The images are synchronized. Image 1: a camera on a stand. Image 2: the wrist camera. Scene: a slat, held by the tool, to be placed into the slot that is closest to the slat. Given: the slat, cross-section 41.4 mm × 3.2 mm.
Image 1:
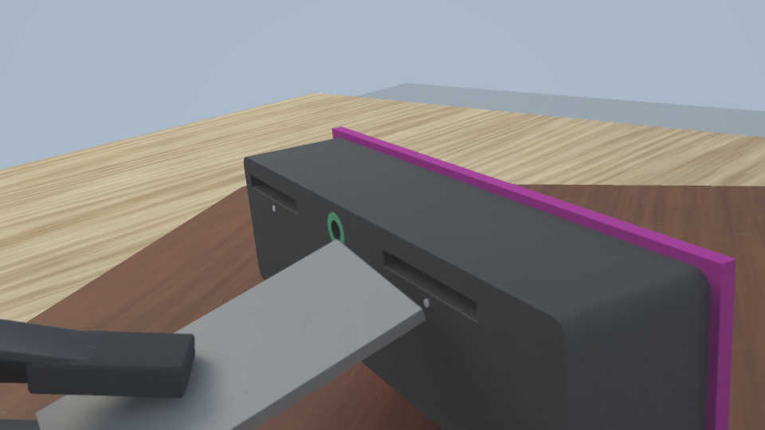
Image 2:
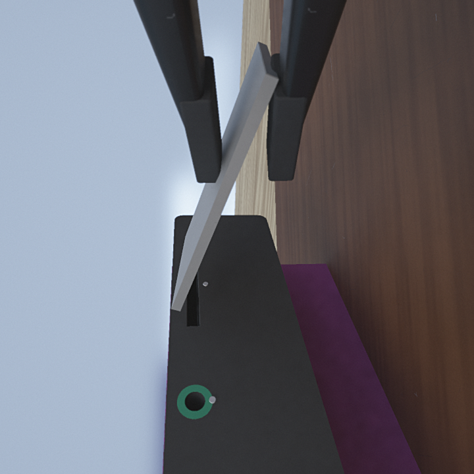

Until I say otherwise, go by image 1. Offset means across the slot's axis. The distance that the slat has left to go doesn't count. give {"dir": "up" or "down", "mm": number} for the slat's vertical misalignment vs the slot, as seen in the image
{"dir": "up", "mm": 5}
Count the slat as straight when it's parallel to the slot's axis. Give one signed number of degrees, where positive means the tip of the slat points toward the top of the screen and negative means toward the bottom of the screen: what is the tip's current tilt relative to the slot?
14
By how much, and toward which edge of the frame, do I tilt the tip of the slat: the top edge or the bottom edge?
14° toward the bottom edge
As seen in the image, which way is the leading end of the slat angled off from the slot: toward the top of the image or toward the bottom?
top
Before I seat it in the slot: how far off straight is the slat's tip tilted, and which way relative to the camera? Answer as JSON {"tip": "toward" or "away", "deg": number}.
{"tip": "toward", "deg": 9}
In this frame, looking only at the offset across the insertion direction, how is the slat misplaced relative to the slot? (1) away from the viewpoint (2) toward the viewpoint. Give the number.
1
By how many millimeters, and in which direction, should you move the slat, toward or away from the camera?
1 mm toward the camera
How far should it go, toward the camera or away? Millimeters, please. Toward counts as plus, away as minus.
+1 mm
